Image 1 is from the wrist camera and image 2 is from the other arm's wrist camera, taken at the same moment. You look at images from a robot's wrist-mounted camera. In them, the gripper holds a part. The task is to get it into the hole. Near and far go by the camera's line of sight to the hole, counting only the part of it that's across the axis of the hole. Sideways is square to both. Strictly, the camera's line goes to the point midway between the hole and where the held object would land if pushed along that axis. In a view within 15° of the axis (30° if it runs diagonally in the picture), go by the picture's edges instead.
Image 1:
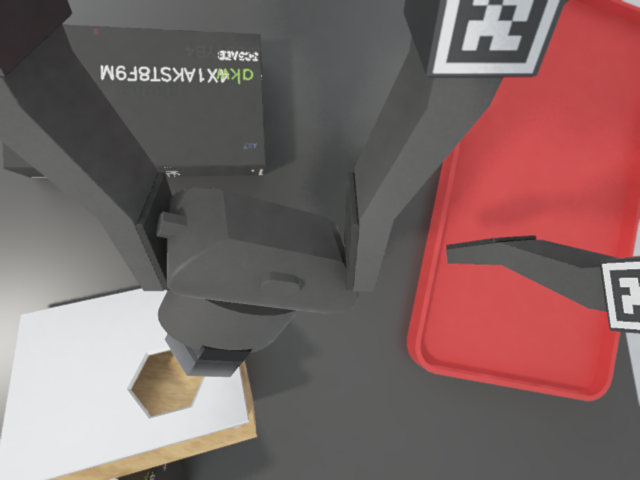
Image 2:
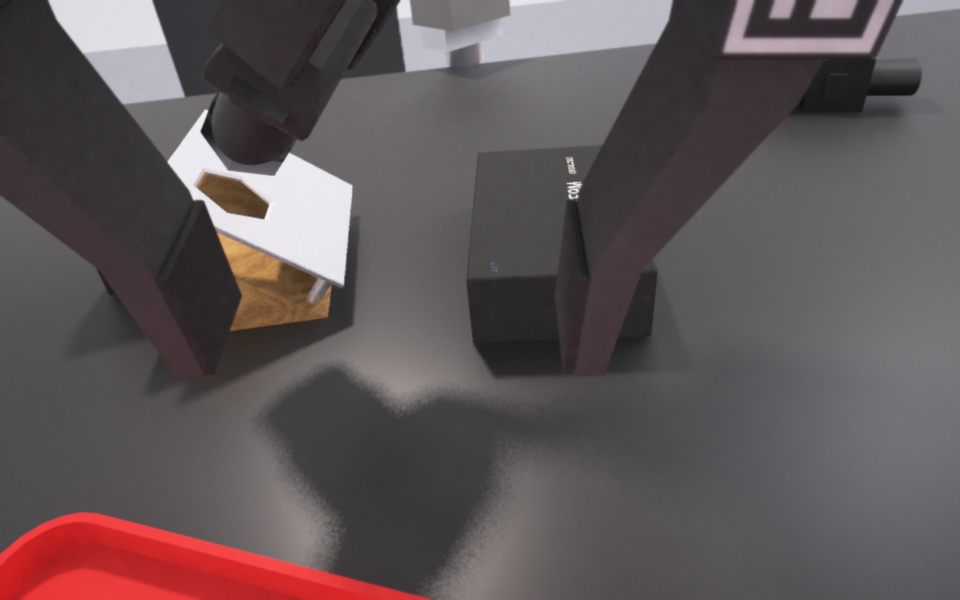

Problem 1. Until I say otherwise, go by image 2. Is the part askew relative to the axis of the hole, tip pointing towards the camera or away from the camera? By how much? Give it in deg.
30° away

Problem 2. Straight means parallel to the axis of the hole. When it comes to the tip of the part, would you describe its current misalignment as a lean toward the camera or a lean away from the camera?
Away

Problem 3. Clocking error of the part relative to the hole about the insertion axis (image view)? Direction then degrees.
CW 4 deg

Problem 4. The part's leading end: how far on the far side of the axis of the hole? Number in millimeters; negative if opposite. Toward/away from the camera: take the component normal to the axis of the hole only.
-19.1
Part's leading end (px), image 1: (206, 344)
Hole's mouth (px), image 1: (168, 378)
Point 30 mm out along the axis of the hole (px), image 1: (145, 345)
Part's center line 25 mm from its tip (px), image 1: (234, 301)
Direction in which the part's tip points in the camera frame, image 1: [-0.49, 0.65, 0.58]
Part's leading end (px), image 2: (246, 141)
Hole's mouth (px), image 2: (235, 193)
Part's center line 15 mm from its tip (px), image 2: (260, 113)
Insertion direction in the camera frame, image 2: [-0.55, 0.73, 0.41]
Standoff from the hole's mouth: 28.5 mm
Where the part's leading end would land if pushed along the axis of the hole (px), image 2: (212, 212)
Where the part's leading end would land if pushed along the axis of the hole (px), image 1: (219, 375)
